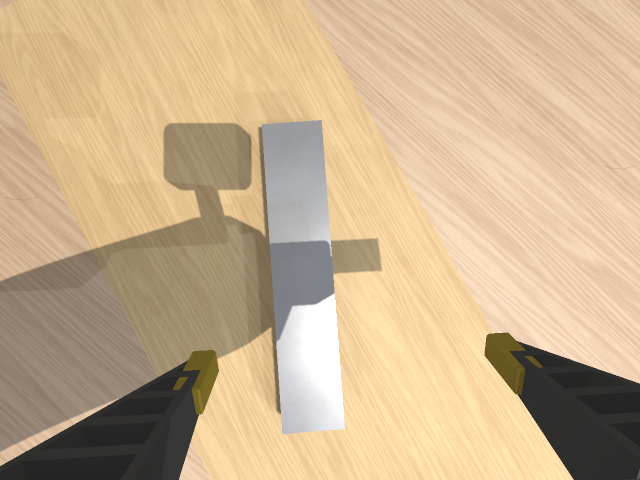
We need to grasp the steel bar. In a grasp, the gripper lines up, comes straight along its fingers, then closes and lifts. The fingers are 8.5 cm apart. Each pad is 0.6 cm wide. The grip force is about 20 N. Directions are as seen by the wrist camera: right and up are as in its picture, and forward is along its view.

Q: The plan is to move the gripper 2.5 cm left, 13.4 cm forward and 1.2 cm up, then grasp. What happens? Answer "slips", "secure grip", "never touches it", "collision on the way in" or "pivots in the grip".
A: secure grip

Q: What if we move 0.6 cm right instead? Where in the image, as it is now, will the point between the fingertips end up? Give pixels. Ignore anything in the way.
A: (371, 352)

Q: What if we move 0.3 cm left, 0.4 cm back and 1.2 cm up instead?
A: (342, 318)
